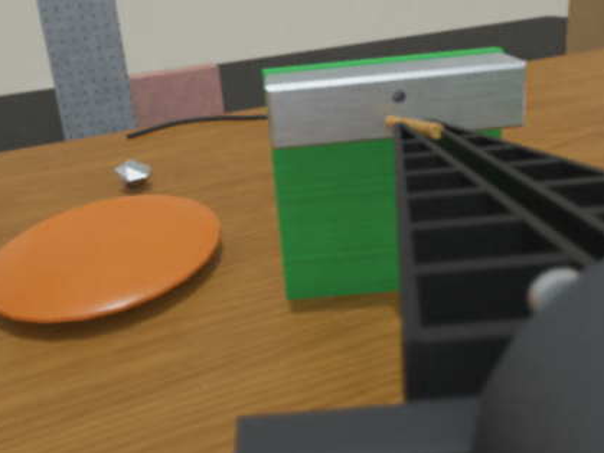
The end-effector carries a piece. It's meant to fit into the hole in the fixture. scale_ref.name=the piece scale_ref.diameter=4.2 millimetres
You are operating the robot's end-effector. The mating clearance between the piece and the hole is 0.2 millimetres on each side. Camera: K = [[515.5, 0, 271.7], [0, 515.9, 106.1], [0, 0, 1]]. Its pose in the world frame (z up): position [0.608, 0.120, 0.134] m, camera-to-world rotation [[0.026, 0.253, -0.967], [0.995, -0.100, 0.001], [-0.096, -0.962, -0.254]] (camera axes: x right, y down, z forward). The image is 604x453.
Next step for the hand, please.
Tilt the piece's back end 9° to the left and 12° toward the bottom of the picture, pivoting on its tip. Move the piece 0.0025 m to the right and 0.0087 m toward the top of the picture. Then slide it straight in.

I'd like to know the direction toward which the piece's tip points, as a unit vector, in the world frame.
[-0.97, -0.15, -0.20]

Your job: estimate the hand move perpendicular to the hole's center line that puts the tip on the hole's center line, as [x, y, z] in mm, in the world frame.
[0.1, 3.4, 8.4]

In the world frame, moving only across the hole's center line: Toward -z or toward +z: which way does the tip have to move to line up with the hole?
+z
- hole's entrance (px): [399, 97]
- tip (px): [390, 122]
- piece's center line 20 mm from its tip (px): [415, 127]
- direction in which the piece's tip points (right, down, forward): [-0.15, -0.04, 0.99]
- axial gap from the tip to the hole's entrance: 0.0006 m
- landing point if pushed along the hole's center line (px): [389, 121]
